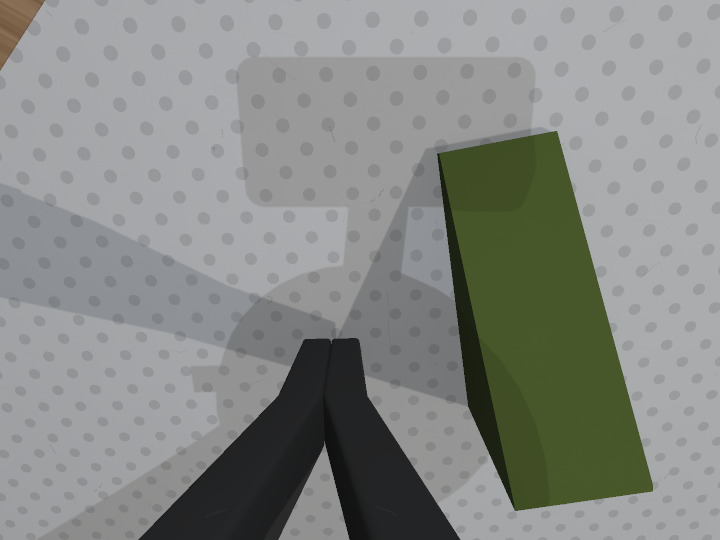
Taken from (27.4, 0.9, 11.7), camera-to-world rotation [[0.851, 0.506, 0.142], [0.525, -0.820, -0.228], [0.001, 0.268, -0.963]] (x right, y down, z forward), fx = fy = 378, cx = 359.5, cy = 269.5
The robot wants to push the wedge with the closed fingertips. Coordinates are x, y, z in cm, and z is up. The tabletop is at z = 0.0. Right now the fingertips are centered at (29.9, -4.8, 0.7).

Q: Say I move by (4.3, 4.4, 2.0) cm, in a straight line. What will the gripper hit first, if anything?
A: The wedge

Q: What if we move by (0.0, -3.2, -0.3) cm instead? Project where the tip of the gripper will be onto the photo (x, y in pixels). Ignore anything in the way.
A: (286, 426)
